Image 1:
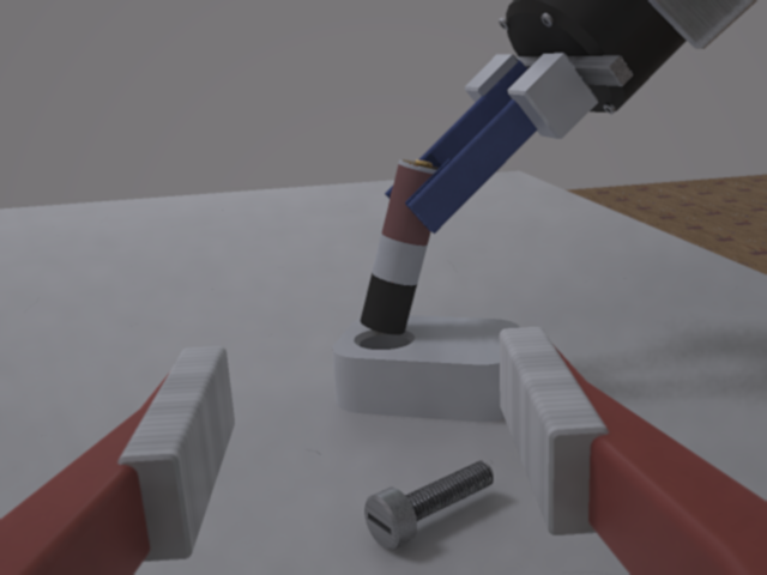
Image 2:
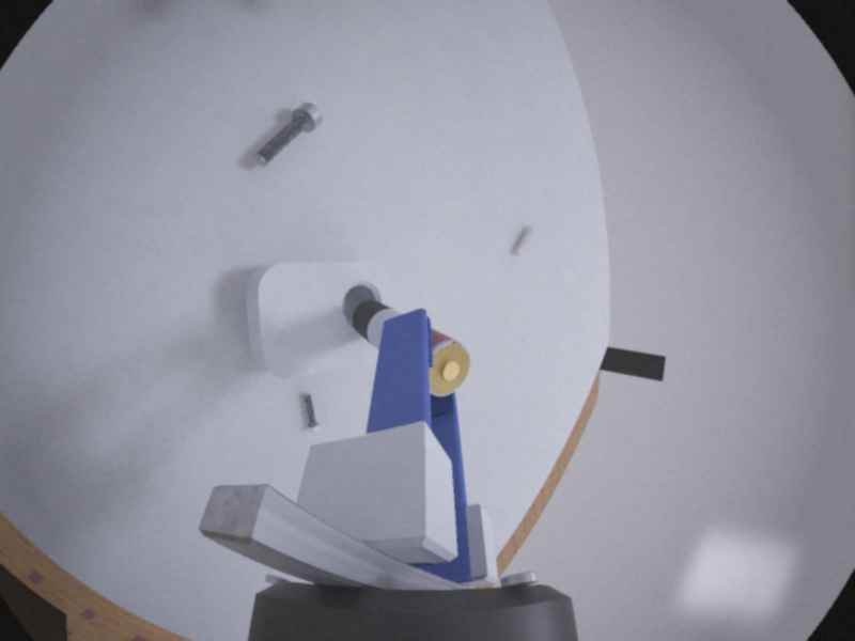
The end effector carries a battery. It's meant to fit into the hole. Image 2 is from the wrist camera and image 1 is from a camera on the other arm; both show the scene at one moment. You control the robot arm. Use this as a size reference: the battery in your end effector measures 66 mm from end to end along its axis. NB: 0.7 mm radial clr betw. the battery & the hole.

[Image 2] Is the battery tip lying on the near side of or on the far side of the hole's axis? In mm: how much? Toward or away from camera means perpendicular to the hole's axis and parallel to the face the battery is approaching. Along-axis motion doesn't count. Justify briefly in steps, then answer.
Image 2: tip at (369, 318), hole at (362, 305)
Image 1: tip at (382, 326), hole at (384, 338)
Let g be the gap along the axis, d the offset away from image 2's camera, and s the offset downward in image 2
s ≈ 5.7 mm
In image 2 it looks 4.2 mm out along the axis: 0.58 g + 0.81 d - 0.03 s = 4.2
In image 1 it looks 4.7 mm out along the axis: 0.94 g + 0.16 d + 0.31 s = 4.7
Solving: g = 2.5 mm, d = 3.6 mm
Answer: 3.6 mm to the far side
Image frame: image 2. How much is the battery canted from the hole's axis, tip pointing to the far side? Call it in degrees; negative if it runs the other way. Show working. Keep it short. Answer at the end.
Tip at (369, 318)
50 mm back along its center line: (423, 353)
If it were straight, that would be at (452, 332)
The difference has a component of 20.7 px to the near side
At about 1.81 px/mm, that's 20.7 / 1.81 = 11.4 mm
Its back end leans asin(11.4 / 50) = 13° that way, so its tip points to the far side
Answer: 13
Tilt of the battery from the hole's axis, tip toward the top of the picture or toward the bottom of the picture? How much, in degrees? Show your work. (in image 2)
Tip at (369, 318)
50 mm back along its center line: (423, 353)
If it were straight, that would be at (452, 332)
The difference has a component of 24.2 px toward the bottom of the picture
At about 2.82 px/mm, that's 24.2 / 2.82 = 8.6 mm
Its back end leans asin(8.6 / 50) = 10° that way, so its tip points toward the top of the picture
Answer: 10 degrees up
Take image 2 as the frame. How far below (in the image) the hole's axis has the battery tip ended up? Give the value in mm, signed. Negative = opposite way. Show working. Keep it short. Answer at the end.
Tip at (369, 318), hole at (362, 305)
Gap along the axis ≈ 2.5 mm
Pushed straight in, it lands at (366, 317)
Its miss has a component of 11.8 px toward the bottom of the picture
Scale that way ≈ 2.07 px/mm
Offset = 11.8 / 2.07 = 5.7 mm
Answer: 5.7
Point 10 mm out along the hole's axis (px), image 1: (383, 314)
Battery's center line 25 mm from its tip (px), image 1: (397, 266)
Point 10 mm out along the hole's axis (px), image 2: (375, 306)
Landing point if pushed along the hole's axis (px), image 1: (382, 332)
